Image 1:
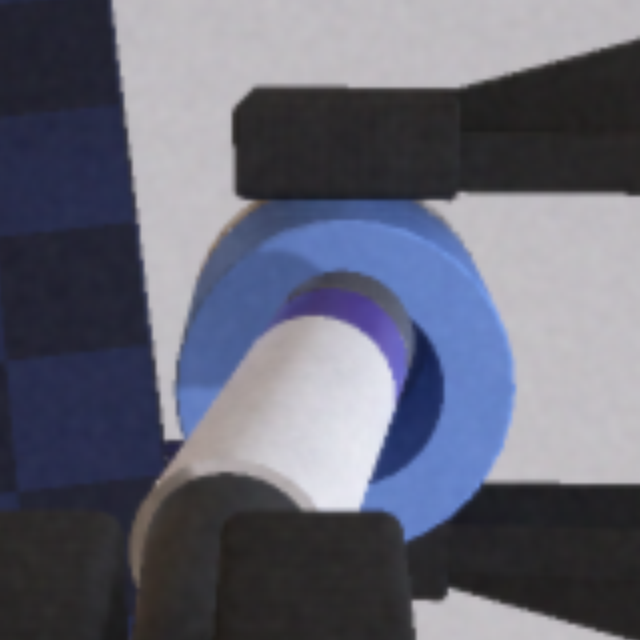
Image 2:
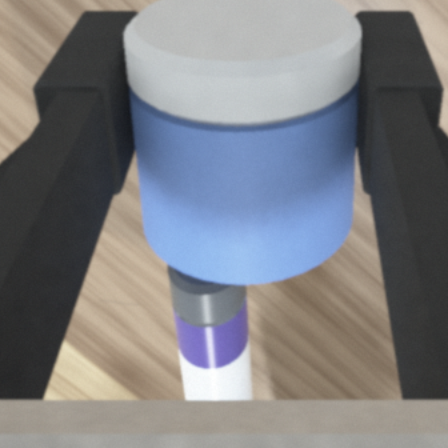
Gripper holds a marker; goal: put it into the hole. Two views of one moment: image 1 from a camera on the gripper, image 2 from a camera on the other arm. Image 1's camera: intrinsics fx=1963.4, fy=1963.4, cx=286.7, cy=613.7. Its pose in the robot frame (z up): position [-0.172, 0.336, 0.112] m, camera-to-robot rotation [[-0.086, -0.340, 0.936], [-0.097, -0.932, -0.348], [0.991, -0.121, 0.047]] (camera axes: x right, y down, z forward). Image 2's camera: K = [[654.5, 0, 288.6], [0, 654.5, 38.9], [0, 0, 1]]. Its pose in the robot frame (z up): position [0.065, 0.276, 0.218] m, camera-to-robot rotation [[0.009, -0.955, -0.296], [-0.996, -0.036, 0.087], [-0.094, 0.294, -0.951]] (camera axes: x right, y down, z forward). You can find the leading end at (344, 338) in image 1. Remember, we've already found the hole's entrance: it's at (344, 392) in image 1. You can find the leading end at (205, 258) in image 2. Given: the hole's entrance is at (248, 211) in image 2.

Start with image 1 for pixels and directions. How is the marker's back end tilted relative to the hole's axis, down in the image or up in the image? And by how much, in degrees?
0 degrees
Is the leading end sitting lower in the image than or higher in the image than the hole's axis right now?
higher
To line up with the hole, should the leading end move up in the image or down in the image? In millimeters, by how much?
down, 7.2 mm
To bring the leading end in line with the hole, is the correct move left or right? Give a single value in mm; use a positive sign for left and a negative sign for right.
-0.3
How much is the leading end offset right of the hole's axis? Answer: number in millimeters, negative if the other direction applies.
-0.3
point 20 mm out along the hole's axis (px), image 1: (350, 449)
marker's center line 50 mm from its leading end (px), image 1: (256, 508)
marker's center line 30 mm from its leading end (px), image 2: (216, 370)
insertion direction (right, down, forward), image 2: [0.00, -0.92, -0.38]
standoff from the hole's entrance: 9.5 mm
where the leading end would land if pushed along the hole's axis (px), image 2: (202, 209)
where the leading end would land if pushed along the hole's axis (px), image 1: (341, 316)
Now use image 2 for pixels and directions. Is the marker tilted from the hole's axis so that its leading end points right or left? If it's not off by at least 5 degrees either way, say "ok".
ok
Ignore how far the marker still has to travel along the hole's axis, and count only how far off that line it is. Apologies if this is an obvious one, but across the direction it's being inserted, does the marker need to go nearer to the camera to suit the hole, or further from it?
nearer
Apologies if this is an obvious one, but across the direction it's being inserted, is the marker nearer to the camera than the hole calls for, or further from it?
further
